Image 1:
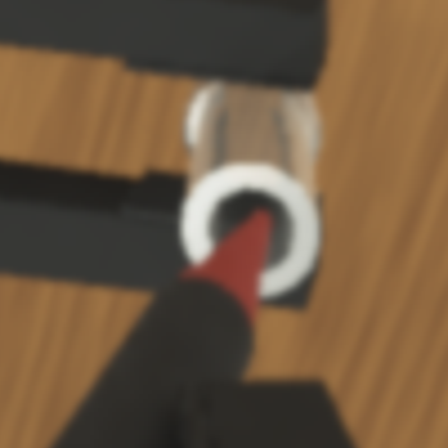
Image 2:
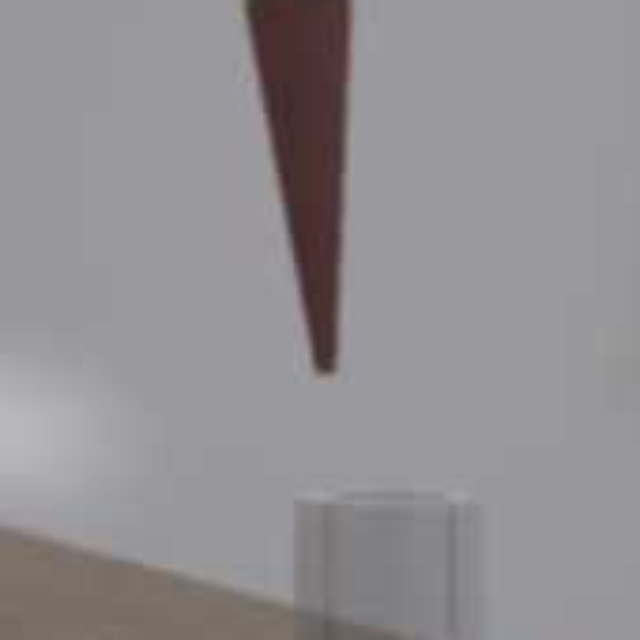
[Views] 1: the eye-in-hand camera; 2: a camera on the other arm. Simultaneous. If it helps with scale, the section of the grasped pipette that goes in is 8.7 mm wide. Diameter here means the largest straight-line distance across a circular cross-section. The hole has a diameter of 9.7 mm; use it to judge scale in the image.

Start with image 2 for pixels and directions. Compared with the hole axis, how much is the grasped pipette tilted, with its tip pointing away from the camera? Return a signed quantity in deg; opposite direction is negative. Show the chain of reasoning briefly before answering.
If it were straight, the grasped pipette would be seen about 91° from end-on
It's seen about 81° from end-on
Its rear end leans 91 - 81 = 10° toward the camera, so its tip points away from the camera
=> 10

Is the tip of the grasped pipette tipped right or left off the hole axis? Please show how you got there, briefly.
Tip at (326, 373)
20 mm back along its center line: (307, 123)
If it were straight, that would be at (328, 128)
The difference has a component of 19.5 px left
At about 12.34 px/mm, that's 19.5 / 12.34 = 1.6 mm
Its rear end leans asin(1.6 / 20) = 5° that way, so its tip points right
=> right

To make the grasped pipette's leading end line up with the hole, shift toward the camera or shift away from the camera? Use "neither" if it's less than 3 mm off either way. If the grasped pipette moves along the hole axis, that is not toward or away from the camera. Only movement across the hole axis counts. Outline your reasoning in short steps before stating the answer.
Image 2: tip at (326, 373), hole at (390, 496)
Image 1: tip at (262, 220), hole at (251, 230)
Let g be the gap along the axis, d the offset away from image 2's camera, and s the offset to the right in image 2
s ≈ -5.1 mm
In image 2 it looks 9.5 mm out along the axis: 1.0 g + 0.08 d = 9.5
In image 1 it looks 1.2 mm across the axis (right is positive): 1.0 d = 1.2
Solving: g = 9.4 mm, d = 1.2 mm
=> neither

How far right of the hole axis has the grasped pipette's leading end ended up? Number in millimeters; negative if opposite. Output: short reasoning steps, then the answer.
Tip at (326, 373), hole at (390, 496)
Gap along the axis ≈ 9.5 mm
Pushed straight in, it lands at (325, 495)
Its miss has a component of 65.1 px left
Scale that way ≈ 12.8 px/mm
Offset = 65.1 / 12.8 = 5.1 mm
=> -5.1
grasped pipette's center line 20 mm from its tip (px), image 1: (224, 288)
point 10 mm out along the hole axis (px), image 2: (390, 366)
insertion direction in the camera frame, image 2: [0.00, 0.99, -0.17]
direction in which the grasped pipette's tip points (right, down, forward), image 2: [0.07, 1.00, 0.01]
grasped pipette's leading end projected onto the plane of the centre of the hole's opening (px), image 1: (262, 185)

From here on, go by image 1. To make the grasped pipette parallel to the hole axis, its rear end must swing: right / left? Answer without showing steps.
right

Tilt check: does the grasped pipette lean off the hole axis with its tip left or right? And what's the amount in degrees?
10 deg right
